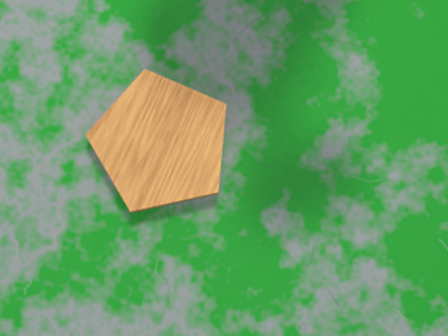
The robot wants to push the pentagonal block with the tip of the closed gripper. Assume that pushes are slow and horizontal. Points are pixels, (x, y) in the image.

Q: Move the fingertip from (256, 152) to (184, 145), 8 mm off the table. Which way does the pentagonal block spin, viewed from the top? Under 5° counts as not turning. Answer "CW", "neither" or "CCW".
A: neither
